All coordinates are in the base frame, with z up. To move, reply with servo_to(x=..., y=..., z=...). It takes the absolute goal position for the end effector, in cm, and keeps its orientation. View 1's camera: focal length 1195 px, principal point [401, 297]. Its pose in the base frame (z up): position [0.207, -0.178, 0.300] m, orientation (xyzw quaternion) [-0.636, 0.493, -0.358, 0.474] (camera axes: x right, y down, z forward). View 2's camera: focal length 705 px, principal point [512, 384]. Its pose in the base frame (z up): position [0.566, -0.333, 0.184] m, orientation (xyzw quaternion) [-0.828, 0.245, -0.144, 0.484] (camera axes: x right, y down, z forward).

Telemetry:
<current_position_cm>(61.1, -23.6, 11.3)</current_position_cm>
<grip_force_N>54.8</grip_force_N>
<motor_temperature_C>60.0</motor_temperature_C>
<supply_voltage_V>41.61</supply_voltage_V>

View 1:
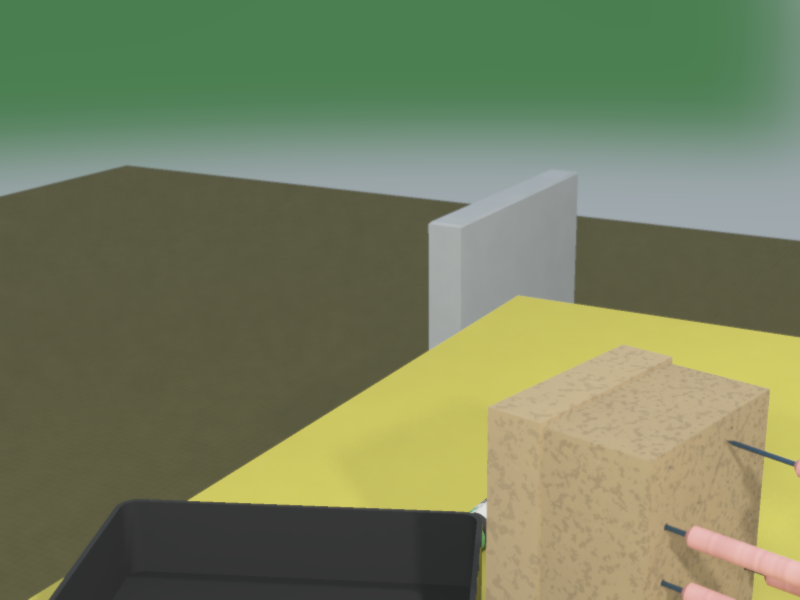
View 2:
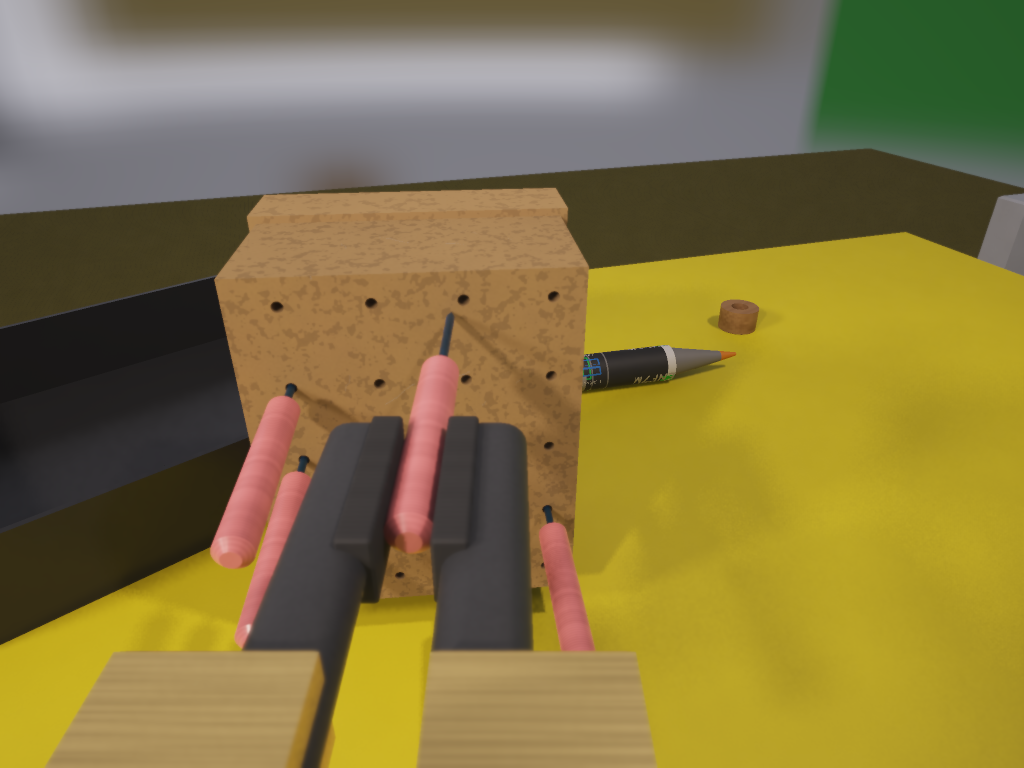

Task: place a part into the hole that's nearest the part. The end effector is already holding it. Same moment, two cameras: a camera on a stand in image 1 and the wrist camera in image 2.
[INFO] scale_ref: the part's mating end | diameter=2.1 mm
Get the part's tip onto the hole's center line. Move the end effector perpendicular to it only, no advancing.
servo_to(x=61.4, y=-23.7, z=11.6)
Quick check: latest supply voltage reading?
41.61 V
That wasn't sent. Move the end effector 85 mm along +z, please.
servo_to(x=61.1, y=-23.6, z=19.8)
